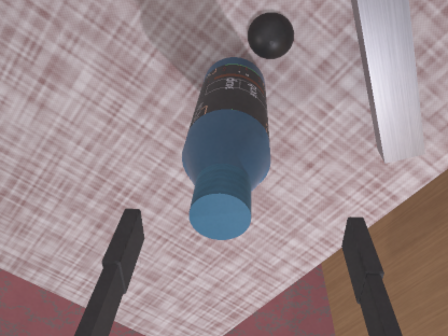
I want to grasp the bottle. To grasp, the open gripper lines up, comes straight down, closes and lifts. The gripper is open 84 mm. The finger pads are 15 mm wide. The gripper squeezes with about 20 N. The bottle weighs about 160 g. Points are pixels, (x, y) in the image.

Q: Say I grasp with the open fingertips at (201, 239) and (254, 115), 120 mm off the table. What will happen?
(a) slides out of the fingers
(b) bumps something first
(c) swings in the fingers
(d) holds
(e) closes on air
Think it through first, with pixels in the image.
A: Way in: clear.
The fingers overlap it by 24 mm from their tips.
Width at the pads: 27 mm
Once gripped, the pads press on it head-on.
Weight: about 160 g
Center of mass: (230, 125), 1 mm horizontally from the middle of where it's gripped
The pads can hold that.
Answer: d
